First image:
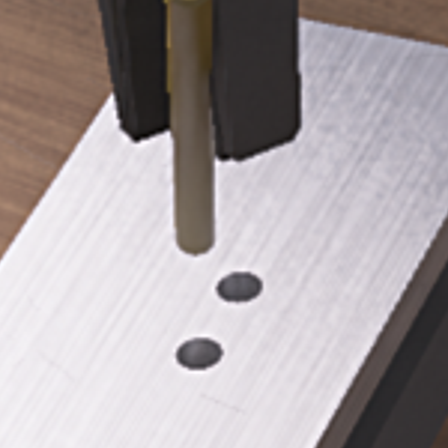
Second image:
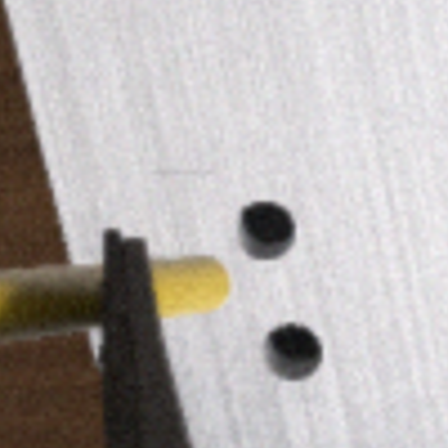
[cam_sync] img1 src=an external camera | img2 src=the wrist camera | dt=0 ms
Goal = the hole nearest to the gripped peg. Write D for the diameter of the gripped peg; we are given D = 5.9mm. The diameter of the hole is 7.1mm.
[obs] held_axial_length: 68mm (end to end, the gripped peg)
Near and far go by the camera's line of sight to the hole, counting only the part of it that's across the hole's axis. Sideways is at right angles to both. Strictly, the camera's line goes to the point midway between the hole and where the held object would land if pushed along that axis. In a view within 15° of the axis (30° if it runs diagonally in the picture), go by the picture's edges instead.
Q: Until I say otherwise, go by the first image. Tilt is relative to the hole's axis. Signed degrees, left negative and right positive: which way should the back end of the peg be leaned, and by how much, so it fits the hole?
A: -4°

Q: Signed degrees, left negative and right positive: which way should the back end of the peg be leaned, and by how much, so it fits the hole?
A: -4°

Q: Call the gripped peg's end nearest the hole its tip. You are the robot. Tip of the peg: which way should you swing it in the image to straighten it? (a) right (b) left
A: a

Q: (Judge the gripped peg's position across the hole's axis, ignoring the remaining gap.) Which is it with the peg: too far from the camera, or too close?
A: Too close to the camera, 2.6 mm.

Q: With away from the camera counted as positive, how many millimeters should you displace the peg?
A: 2.6 mm

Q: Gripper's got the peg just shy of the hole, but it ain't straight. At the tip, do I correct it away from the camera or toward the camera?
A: Toward

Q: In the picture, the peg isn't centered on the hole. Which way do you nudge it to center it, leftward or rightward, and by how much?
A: Leftward, 2.2 mm

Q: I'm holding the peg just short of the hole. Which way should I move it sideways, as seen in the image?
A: Left.
